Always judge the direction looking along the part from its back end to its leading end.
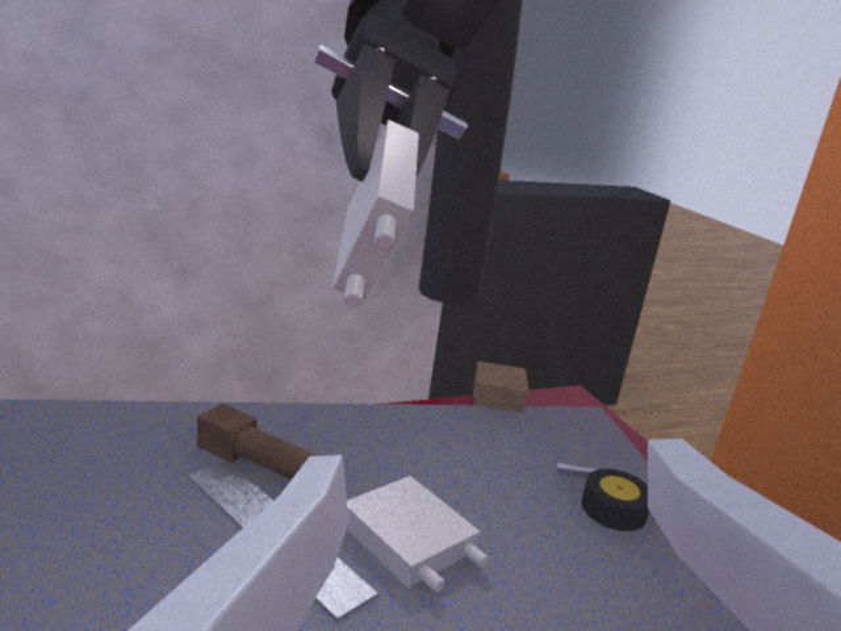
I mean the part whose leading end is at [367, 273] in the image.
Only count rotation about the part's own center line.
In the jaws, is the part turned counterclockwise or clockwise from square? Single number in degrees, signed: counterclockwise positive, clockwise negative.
-4
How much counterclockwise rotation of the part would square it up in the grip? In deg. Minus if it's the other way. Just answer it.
4
